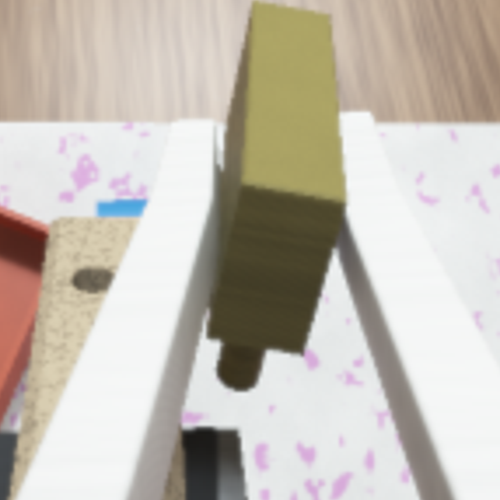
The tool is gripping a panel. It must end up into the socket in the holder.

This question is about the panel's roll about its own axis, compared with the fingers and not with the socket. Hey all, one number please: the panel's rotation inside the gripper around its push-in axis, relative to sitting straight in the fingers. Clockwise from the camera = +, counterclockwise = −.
2.2°
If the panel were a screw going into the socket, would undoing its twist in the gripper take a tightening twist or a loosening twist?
It would take a loosening twist of 2.2 degrees.
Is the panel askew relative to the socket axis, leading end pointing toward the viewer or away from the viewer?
Away
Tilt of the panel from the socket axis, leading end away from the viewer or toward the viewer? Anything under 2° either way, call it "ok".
Away
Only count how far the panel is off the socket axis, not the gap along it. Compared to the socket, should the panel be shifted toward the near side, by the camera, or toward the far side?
Toward the near side, 6.7 mm.
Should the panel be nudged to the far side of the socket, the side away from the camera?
No
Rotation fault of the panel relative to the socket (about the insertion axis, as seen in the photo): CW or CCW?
CW
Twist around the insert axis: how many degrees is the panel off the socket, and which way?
7.3°, clockwise
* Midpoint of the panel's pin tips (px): [241, 296]
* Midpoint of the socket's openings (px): [89, 339]
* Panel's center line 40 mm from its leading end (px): [288, 105]
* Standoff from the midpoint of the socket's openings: 4.5 mm
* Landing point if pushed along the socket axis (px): [239, 318]
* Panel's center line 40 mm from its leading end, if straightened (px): [258, 83]
